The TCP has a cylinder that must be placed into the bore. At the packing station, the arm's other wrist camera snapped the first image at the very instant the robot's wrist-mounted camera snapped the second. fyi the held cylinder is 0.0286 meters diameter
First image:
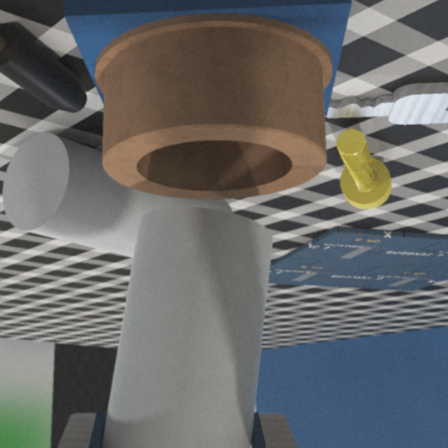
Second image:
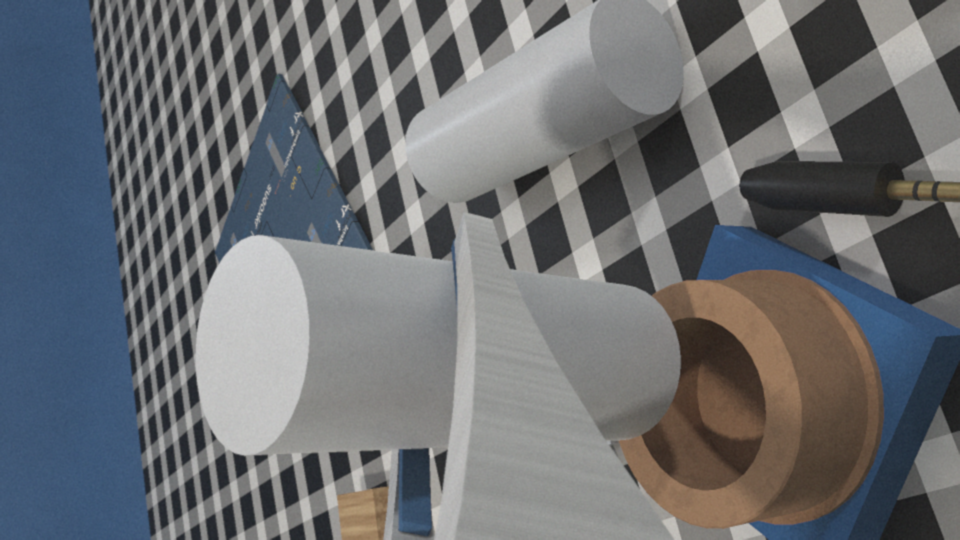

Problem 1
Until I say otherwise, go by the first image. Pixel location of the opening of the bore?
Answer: [214, 167]

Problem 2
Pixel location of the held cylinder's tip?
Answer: [205, 231]

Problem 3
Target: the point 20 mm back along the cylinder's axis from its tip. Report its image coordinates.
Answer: [193, 323]

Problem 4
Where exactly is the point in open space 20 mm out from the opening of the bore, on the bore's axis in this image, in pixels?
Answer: [215, 265]

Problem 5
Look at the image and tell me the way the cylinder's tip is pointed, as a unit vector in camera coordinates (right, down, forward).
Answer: [0.14, -0.93, 0.33]

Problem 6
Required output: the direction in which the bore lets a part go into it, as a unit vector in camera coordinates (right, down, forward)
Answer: [0.00, -0.96, 0.26]

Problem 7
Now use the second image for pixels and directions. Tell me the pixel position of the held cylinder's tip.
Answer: [615, 361]

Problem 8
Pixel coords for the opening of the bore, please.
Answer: [695, 403]

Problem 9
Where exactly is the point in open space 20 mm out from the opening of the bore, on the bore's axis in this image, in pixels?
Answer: [615, 411]

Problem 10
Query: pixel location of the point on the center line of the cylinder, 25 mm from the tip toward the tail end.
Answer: [521, 357]

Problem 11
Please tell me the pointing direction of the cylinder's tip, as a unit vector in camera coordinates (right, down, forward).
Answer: [0.73, 0.10, 0.68]

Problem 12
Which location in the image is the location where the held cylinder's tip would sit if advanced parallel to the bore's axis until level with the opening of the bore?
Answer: [653, 359]

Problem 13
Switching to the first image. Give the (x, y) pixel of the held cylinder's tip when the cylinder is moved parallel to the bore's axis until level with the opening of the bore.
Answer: [205, 186]

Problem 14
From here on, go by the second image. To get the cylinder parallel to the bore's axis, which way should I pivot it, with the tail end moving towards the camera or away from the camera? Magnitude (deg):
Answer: 8° away

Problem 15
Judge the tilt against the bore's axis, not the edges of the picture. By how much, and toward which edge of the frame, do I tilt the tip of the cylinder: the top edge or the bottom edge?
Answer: 4° toward the top edge

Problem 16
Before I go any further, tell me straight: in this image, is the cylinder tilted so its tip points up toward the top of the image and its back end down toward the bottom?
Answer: No

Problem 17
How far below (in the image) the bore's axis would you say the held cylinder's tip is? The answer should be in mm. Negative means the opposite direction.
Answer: -9

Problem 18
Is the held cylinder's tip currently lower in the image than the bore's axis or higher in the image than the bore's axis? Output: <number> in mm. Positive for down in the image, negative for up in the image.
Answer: -9

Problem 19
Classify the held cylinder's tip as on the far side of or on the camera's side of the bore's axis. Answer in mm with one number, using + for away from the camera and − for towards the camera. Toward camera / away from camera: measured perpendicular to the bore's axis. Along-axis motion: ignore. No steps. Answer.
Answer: +9
